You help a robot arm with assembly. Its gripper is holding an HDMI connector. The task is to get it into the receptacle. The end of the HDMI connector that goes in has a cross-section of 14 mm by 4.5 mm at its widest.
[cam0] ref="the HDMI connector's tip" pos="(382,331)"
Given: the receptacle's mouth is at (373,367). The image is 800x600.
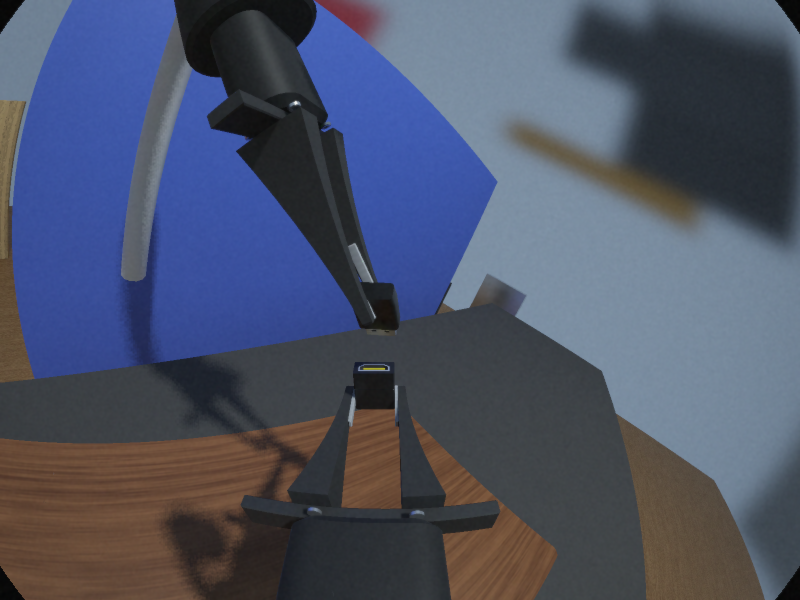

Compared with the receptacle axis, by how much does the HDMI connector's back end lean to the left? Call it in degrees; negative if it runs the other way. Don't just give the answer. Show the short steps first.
Tip at (382,331)
30 mm back along its center line: (372,293)
If it were straight, that would be at (380,271)
The difference has a component of 8.7 px to the left
At about 2.34 px/mm, that's 8.7 / 2.34 = 3.7 mm
Its back end leans asin(3.7 / 30) = 7° that way, so its tip points to the right
So: 7

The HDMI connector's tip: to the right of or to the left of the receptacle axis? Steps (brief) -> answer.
Tip at (382,331), receptacle at (373,367)
Gap along the axis ≈ 21.5 mm
Pushed straight in, it lands at (383,369)
Its miss has a component of 9.3 px to the right
Scale that way ≈ 1.93 px/mm
Offset = 9.3 / 1.93 = 4.8 mm
So: right

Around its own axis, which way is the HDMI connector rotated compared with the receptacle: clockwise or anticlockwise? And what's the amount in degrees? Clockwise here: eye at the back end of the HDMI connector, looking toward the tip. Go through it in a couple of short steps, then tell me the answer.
Across its tip, its midline runs from (368,330) to (396,332)
Matched to the receptacle, that would run from (368,332) to (396,330)
So it's rolled about 9° clockwise
So: 9° clockwise

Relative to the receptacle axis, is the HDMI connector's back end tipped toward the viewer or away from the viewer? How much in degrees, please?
34° toward

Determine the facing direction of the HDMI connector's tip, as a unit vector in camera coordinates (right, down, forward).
[0.08, 0.60, 0.80]

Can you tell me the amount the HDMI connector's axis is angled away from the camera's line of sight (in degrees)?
32

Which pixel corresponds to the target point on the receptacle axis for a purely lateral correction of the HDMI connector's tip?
(372,330)
